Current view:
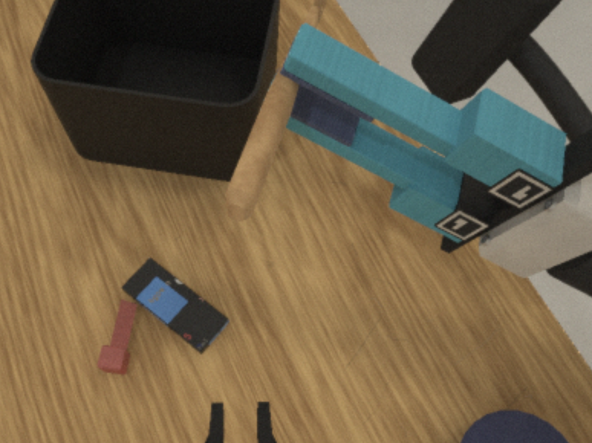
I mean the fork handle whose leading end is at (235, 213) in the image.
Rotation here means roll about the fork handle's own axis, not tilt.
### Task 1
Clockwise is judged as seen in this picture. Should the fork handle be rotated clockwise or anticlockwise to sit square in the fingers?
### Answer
clockwise
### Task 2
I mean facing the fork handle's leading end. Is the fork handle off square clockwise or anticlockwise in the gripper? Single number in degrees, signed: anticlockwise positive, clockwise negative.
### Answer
18
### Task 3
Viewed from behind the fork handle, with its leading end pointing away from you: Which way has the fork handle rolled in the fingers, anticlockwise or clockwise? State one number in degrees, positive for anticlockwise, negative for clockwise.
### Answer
-18
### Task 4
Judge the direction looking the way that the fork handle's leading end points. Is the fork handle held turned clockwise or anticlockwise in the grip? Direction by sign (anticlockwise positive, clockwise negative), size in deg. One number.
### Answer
-18
